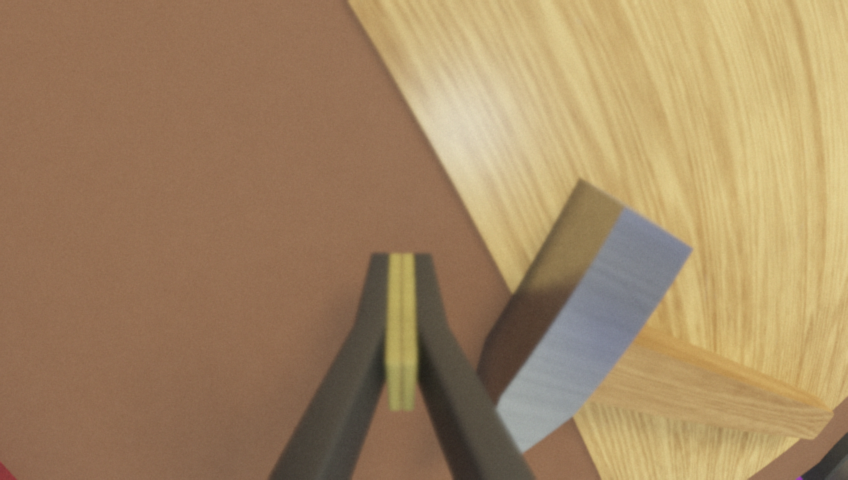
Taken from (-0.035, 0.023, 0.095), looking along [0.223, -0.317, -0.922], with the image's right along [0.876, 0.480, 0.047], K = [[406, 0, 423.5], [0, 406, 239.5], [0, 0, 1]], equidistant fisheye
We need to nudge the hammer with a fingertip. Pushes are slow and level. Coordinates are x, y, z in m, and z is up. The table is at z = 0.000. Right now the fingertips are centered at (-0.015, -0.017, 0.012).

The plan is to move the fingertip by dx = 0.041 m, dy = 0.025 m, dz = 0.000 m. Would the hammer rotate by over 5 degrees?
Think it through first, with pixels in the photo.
The push goes from (401, 281) to (596, 268).
In the photo, it goes mostly right.
The center of mass is at (601, 350).
The push's line passes above the center of mass.
Pushing right, above the center of mass, turns it clockwise.
Answer: Yes
